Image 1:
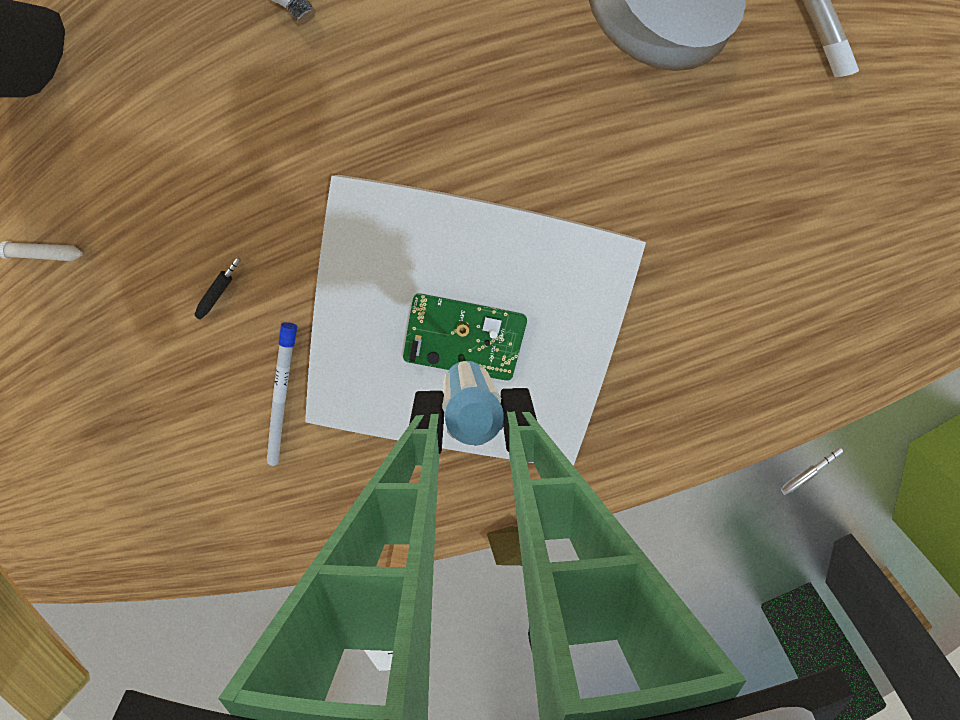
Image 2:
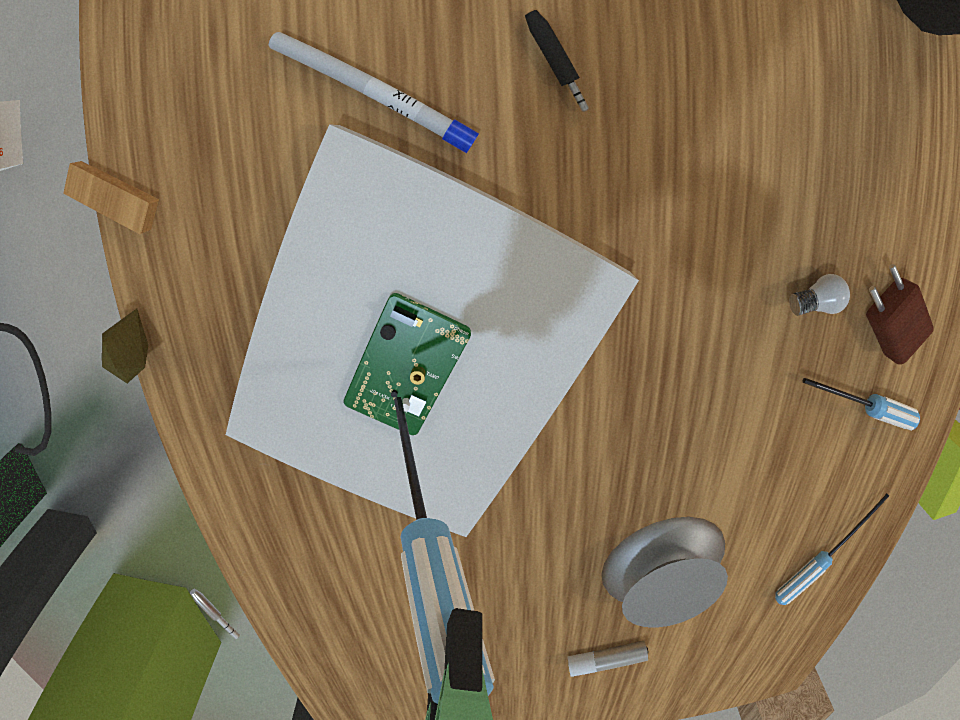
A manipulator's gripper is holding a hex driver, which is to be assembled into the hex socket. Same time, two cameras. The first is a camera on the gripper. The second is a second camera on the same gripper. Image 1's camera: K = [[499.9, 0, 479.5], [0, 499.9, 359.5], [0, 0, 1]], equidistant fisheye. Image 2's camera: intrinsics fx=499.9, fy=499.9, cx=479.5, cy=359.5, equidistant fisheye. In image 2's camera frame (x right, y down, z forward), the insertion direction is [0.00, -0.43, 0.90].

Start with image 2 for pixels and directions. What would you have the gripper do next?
Tilt the hex driver's back end 15° left, pivoting on its tip. Roll it 13° clockwise, as seen from its back end. Shift the hex driver 5.4 mm right and 0.6 mm away from the camera. Then push it straight in.
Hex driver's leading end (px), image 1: (461, 356)
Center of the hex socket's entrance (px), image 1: (462, 330)
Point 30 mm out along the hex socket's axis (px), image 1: (462, 351)
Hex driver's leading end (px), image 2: (398, 399)
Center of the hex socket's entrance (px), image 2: (417, 377)
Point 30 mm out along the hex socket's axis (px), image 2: (408, 412)
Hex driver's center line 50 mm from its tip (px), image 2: (415, 486)
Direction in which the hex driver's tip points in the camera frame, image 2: [-0.24, -0.51, 0.83]
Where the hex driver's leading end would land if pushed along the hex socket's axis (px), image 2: (405, 373)
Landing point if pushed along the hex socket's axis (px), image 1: (461, 340)
